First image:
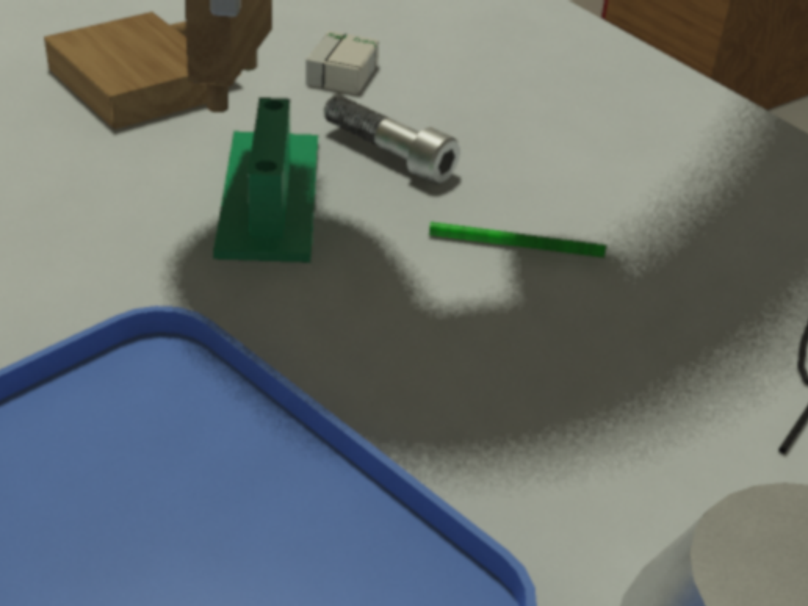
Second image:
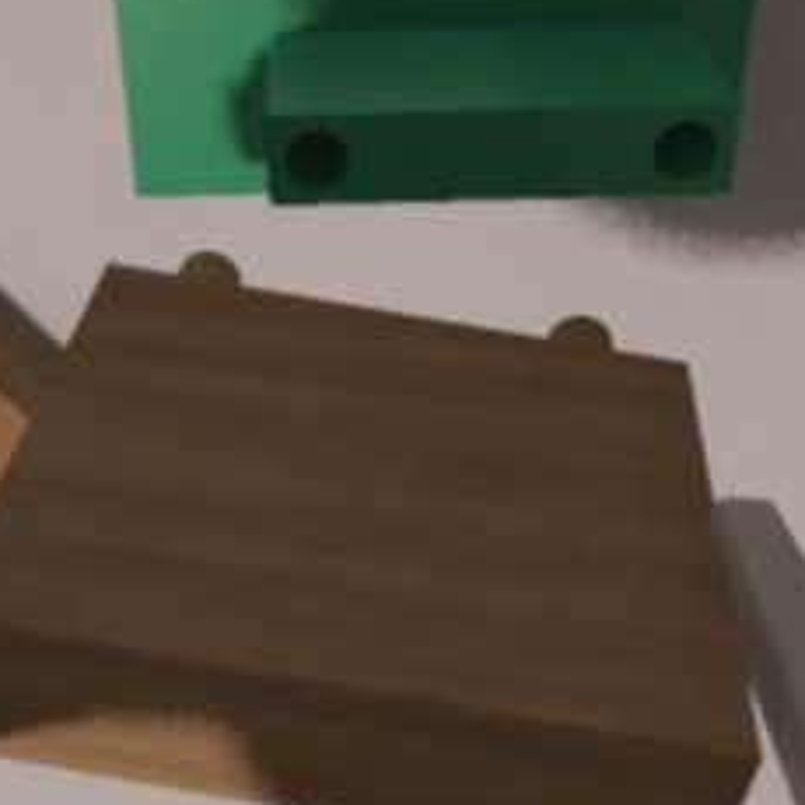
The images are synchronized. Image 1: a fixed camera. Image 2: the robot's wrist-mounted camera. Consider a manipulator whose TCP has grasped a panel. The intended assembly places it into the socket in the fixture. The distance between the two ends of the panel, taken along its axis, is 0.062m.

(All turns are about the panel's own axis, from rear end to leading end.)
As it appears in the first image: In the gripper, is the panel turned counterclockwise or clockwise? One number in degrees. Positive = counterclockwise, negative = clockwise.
-9
